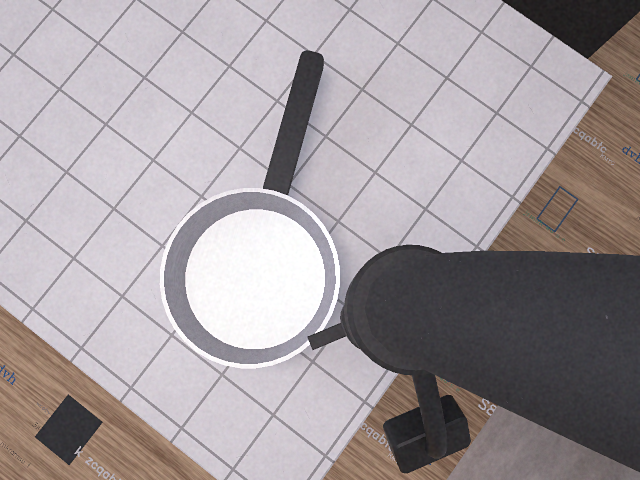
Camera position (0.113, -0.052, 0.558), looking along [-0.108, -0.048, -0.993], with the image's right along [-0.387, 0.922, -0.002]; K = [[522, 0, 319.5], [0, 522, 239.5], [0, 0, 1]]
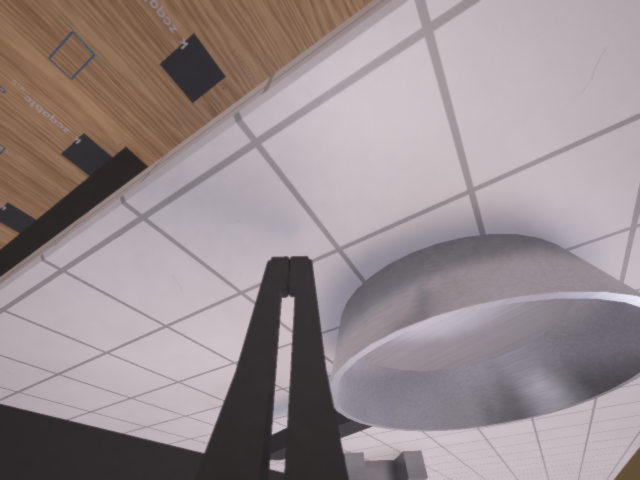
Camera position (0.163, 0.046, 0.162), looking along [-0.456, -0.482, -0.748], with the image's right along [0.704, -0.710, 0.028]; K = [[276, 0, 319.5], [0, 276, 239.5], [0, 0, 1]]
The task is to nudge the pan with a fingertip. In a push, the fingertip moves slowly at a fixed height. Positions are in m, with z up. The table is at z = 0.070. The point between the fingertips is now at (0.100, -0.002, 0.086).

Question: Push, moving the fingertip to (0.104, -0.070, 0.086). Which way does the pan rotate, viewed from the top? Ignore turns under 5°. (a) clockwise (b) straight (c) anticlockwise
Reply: b

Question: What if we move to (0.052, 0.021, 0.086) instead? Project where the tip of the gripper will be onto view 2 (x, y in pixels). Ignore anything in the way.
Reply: (177, 292)

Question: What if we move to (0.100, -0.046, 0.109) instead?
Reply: (368, 353)

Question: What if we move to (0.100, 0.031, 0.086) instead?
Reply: (215, 215)

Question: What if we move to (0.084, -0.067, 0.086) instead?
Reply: (362, 334)
